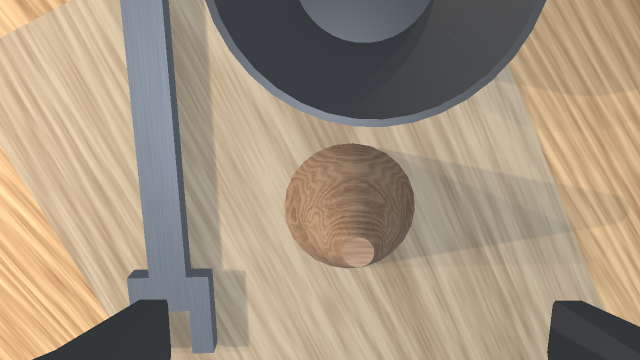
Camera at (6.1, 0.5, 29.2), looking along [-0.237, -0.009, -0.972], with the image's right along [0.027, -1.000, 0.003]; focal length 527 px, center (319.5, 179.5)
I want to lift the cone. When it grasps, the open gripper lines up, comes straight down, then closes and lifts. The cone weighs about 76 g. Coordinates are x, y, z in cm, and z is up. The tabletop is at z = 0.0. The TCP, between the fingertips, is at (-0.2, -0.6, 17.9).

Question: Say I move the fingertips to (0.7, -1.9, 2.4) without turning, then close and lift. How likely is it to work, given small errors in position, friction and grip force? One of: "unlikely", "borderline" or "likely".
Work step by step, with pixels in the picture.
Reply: Open fingertips: (275, 160) and (448, 161)
Their height above the table: 2.4 cm
Way in: clear.
The fingers overlap it by 0.5 cm from their tips.
They only catch its edge, so the first finger pushes it aside.
Answer: unlikely

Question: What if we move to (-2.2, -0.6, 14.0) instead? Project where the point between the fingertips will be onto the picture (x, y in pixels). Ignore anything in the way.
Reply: (347, 322)
